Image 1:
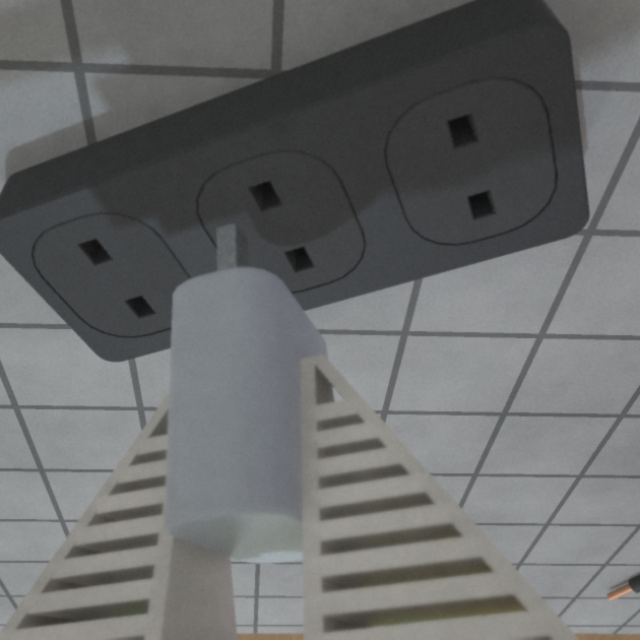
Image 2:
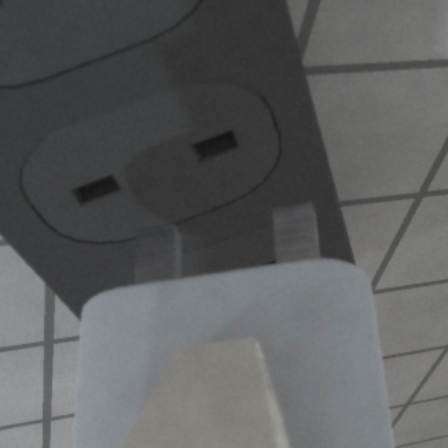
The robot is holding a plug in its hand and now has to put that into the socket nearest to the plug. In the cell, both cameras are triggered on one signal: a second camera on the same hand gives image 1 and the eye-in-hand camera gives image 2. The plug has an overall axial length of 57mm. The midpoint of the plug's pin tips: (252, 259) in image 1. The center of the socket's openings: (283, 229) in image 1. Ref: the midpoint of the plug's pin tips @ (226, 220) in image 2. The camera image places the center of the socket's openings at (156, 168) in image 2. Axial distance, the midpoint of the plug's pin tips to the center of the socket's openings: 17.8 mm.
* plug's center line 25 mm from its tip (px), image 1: (257, 365)
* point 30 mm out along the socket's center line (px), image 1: (284, 322)
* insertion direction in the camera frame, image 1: [-0.01, -0.67, 0.74]
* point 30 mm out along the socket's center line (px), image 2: (198, 314)
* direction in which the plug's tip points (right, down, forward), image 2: [-0.07, -0.82, 0.57]
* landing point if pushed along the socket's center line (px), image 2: (198, 138)
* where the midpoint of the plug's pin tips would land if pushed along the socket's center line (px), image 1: (254, 207)
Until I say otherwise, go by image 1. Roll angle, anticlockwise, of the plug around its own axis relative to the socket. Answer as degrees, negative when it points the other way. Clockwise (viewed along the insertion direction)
-2
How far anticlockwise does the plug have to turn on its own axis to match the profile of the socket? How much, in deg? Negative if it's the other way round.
2
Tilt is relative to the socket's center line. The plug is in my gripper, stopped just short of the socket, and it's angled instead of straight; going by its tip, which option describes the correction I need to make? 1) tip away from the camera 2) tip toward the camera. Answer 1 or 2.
1
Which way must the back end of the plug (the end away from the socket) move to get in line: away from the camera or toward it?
Toward it
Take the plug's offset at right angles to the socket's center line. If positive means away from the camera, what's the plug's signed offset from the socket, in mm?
-6.7 mm
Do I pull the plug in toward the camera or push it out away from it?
Push it out away from the camera, 6.7 mm.
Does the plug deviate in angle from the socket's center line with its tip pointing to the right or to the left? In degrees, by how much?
3° left
